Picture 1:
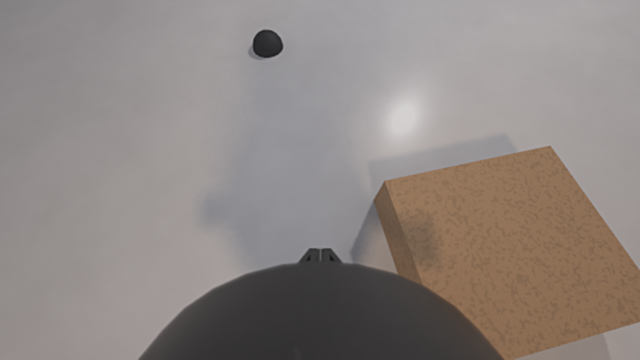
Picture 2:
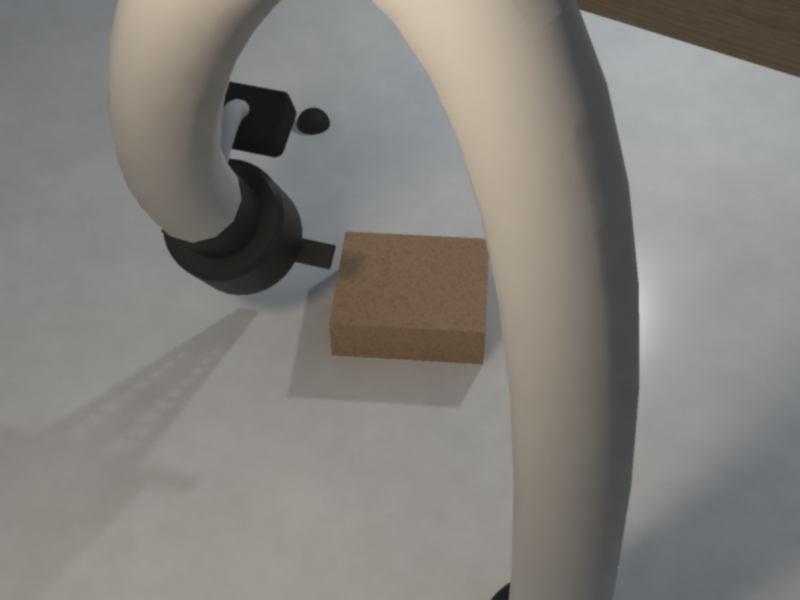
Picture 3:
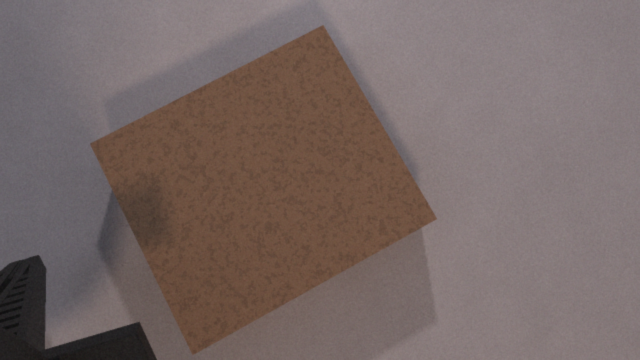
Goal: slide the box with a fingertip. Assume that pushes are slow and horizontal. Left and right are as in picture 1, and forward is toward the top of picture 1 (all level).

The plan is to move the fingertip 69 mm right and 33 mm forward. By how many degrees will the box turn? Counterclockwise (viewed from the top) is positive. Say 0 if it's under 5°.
-14

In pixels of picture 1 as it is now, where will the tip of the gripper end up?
[427, 199]

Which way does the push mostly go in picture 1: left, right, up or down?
right

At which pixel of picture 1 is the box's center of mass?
[491, 245]

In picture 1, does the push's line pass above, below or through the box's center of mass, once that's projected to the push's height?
Above it
